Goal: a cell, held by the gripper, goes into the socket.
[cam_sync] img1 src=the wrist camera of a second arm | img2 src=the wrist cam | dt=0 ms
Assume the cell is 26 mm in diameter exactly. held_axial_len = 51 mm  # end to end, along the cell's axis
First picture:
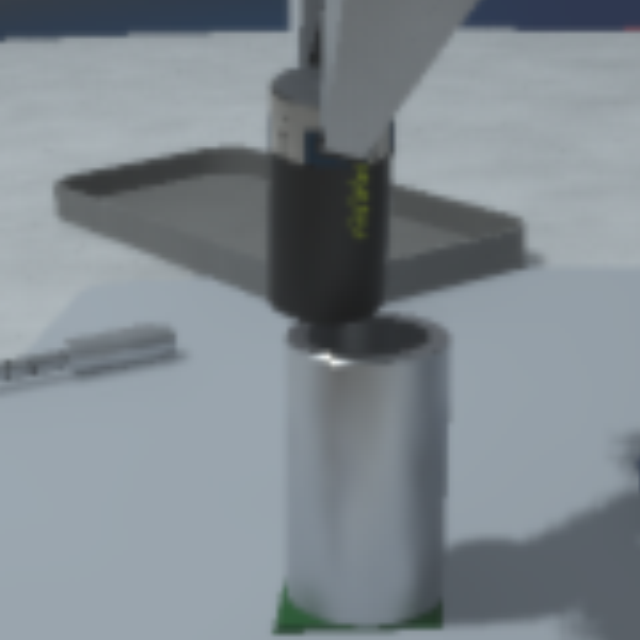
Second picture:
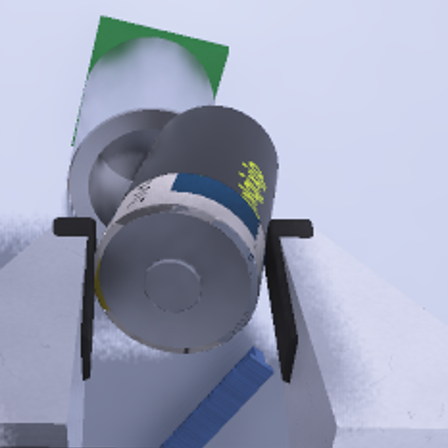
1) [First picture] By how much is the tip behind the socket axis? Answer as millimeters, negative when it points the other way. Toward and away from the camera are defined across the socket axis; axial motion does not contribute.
11

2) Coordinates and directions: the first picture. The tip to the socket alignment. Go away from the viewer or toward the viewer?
Toward

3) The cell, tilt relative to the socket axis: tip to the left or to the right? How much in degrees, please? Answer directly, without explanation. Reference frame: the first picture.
2° left

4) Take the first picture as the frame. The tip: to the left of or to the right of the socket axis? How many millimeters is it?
9 mm left

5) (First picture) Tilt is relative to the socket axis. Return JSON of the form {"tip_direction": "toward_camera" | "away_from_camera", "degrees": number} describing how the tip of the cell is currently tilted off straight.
{"tip_direction": "away_from_camera", "degrees": 11}
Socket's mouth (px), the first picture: (368, 335)
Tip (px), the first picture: (326, 297)
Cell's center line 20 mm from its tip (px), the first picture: (328, 215)
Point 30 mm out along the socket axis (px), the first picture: (370, 199)
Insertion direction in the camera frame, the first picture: [0.00, 0.91, 0.41]
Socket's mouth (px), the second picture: (150, 188)
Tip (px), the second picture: (213, 166)
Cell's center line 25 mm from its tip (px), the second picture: (196, 216)
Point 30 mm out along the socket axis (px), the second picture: (152, 253)
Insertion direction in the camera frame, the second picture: [0.03, -0.45, 0.89]
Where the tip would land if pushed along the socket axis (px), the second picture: (211, 157)
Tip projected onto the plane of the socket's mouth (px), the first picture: (326, 318)

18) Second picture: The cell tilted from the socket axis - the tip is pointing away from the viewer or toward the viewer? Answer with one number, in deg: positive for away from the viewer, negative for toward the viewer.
2
